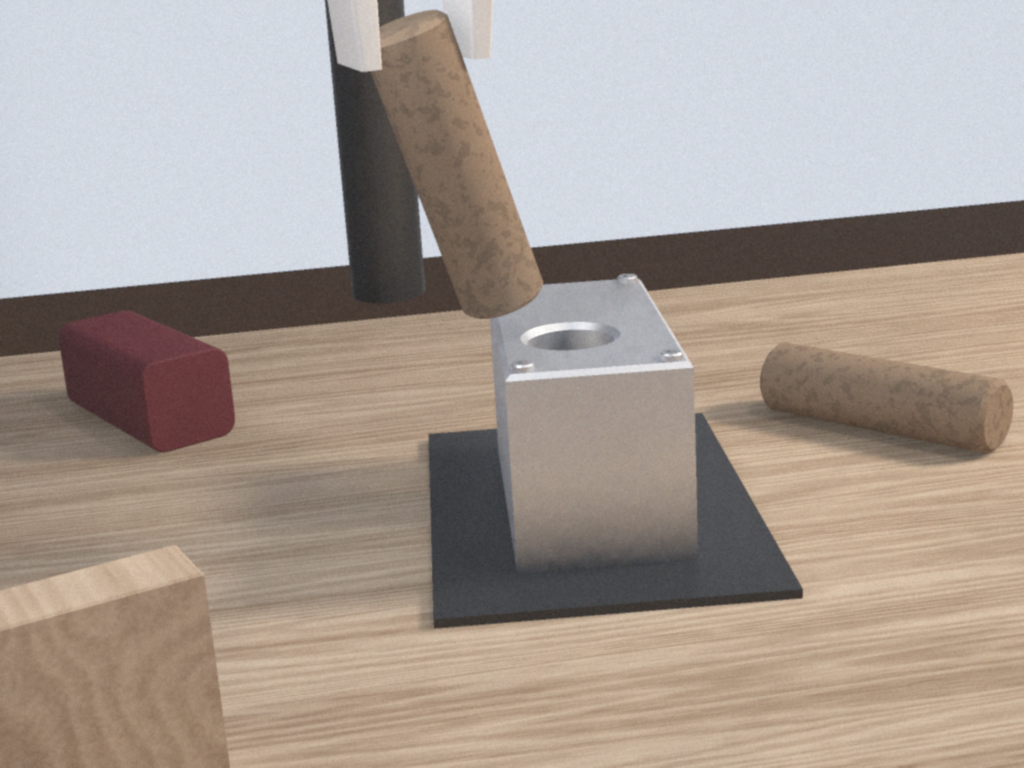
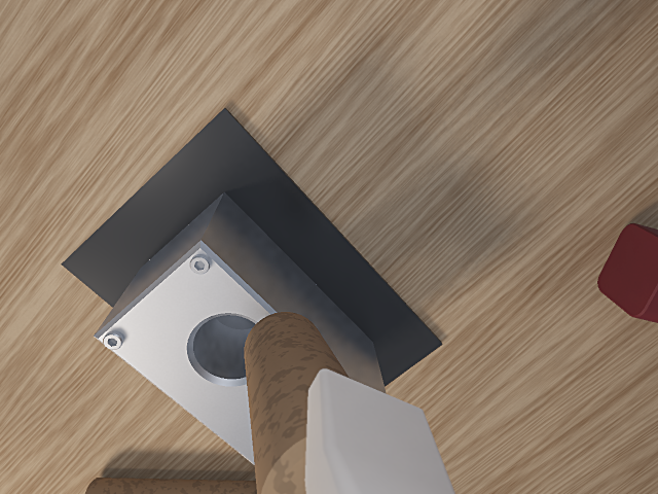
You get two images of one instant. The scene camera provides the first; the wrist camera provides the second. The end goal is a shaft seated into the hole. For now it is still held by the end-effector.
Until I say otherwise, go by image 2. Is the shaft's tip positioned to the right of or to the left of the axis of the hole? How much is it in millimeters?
Right, 18.3 mm
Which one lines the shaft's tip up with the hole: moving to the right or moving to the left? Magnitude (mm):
Left, 18.3 mm
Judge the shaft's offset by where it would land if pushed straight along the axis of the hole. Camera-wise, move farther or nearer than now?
Farther
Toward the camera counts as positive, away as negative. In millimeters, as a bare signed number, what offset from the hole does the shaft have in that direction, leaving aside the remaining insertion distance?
10.1
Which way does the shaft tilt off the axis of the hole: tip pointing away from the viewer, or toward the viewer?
Away
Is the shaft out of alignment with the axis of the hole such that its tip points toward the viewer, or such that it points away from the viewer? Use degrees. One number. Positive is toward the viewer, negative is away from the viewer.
-16
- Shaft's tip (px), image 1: (504, 301)
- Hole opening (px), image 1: (570, 335)
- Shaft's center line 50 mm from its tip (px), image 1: (450, 154)
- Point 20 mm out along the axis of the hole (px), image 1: (567, 273)
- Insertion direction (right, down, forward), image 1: [0.06, 0.95, 0.31]
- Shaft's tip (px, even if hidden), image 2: (283, 348)
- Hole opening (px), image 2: (230, 350)
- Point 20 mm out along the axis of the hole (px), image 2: (222, 384)
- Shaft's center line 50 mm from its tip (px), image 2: (304, 409)
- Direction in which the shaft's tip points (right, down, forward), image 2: [-0.18, -0.10, 0.98]
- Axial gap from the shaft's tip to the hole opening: 10.6 mm
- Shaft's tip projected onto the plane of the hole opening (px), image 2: (284, 332)
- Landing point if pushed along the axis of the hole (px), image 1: (506, 333)
